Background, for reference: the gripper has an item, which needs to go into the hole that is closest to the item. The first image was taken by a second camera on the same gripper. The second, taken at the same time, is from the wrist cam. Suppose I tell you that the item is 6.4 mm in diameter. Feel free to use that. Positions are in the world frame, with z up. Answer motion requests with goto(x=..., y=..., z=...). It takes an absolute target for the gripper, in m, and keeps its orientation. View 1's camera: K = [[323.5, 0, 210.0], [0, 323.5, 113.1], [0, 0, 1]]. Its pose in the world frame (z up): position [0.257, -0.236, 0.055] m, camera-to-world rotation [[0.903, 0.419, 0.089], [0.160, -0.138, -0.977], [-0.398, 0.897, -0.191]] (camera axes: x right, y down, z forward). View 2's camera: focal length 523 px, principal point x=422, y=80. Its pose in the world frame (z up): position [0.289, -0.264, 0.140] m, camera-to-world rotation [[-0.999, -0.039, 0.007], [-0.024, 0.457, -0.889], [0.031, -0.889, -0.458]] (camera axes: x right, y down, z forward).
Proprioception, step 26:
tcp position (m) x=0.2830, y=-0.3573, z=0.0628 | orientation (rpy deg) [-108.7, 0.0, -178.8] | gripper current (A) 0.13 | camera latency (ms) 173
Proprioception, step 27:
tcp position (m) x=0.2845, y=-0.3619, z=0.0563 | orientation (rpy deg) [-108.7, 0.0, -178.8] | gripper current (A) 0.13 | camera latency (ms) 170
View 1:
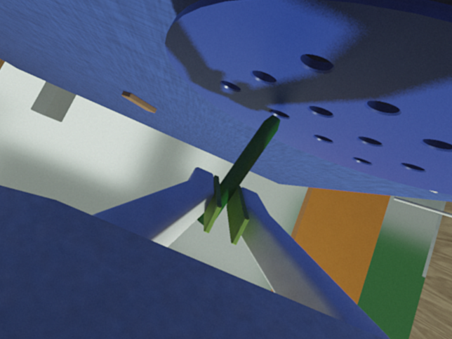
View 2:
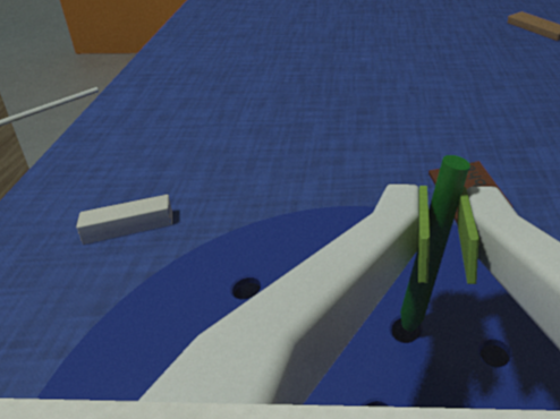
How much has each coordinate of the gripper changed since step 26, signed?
x=0.0015, y=-0.0046, z=-0.0065

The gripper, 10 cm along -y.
goto(x=0.2845, y=-0.4619, z=0.0563)
